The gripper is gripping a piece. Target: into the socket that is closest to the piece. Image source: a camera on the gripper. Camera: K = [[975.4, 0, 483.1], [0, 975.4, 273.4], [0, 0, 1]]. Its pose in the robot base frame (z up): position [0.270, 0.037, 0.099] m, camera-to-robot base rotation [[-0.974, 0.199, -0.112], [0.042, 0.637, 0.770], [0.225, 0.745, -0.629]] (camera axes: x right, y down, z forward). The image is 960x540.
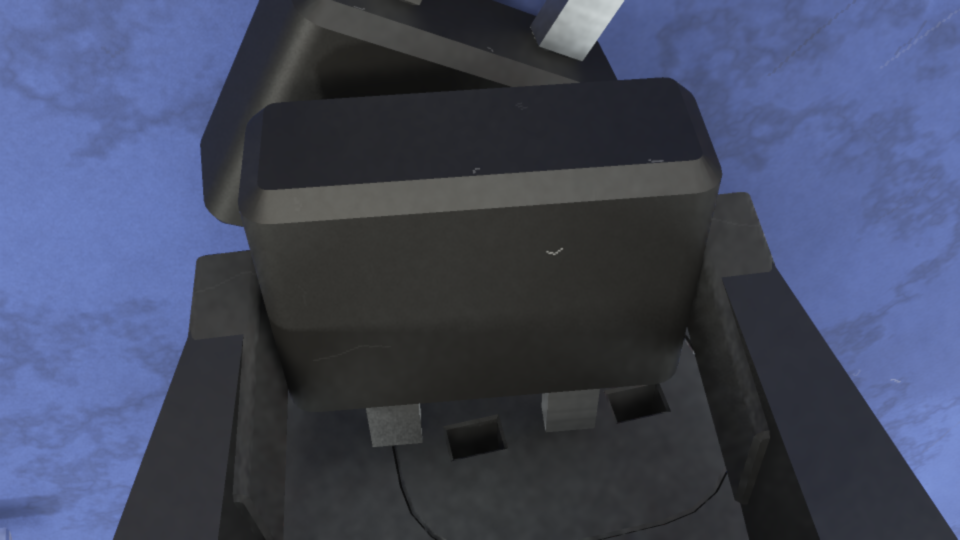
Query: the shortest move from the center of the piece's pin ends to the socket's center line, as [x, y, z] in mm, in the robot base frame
[-9.8, 0.0, 0.3]
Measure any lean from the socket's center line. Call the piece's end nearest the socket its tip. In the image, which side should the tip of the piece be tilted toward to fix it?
Right
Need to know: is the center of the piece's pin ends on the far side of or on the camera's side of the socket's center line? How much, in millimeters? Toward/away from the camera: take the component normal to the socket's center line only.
1.9 mm to the camera's side
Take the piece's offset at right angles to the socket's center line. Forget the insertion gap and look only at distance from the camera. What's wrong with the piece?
Too close to the camera.
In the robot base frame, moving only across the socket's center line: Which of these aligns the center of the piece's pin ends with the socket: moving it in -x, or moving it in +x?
-x
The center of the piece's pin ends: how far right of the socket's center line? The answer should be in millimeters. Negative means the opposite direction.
-9.6
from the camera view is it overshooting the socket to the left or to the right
to the left
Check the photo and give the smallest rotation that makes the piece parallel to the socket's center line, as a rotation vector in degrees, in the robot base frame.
[-2, 0, 2]
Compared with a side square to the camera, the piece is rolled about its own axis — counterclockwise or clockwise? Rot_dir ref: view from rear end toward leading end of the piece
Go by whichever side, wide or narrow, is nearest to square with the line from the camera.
counterclockwise
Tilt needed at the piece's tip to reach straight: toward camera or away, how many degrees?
Away, 2°
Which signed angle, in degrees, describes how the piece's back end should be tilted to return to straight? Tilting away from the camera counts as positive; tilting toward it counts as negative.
-2°
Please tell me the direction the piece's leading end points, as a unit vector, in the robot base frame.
[0.04, 1.00, 0.03]
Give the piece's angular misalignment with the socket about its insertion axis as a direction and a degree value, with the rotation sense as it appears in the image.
clockwise 8 deg
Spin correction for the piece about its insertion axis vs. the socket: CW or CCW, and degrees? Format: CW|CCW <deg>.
CCW 8
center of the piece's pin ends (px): [482, 426]
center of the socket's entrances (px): [556, 419]
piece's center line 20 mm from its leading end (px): [481, 329]
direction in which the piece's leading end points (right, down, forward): [0.01, 0.67, 0.75]
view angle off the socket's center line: 31°
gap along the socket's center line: 1.7 mm
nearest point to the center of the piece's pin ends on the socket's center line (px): [556, 412]
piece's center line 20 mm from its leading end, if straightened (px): [475, 334]
